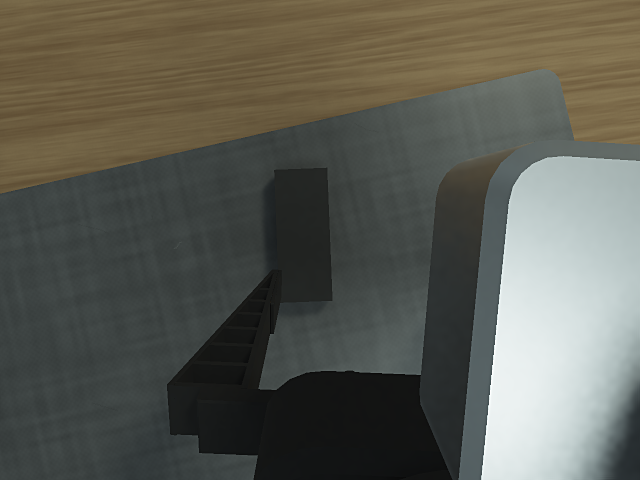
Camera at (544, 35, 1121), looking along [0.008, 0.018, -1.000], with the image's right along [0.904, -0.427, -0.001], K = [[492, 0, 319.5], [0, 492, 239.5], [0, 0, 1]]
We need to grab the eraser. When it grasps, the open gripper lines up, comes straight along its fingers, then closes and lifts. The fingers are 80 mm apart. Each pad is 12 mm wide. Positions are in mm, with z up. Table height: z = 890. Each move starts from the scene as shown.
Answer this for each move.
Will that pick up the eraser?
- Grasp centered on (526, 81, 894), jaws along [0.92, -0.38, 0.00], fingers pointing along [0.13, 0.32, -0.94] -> No
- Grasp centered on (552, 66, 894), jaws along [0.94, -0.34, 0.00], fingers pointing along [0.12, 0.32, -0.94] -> Yes
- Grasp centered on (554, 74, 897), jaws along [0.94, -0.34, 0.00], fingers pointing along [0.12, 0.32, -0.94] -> Yes
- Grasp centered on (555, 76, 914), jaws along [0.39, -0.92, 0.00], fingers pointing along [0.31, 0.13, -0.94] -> No
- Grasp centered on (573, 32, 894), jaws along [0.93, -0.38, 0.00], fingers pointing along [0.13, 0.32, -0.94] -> No
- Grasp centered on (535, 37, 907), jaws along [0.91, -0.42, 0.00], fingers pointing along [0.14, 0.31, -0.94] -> No
